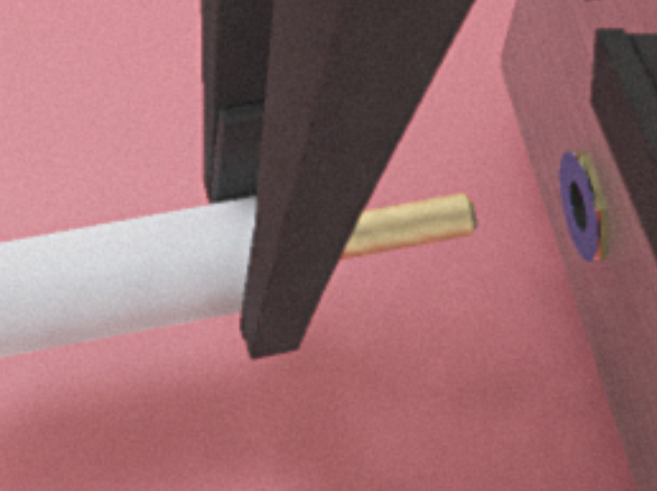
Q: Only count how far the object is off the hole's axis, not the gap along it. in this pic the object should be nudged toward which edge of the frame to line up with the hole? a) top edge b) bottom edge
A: b
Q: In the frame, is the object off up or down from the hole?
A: up
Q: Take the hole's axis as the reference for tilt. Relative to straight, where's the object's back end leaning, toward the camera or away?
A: It's leaning away from the camera.
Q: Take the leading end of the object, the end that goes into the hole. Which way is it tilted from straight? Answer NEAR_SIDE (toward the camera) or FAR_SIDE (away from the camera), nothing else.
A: NEAR_SIDE
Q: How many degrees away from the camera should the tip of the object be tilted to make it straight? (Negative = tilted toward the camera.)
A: 2°
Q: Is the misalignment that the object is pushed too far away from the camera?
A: No
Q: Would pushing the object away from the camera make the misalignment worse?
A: No
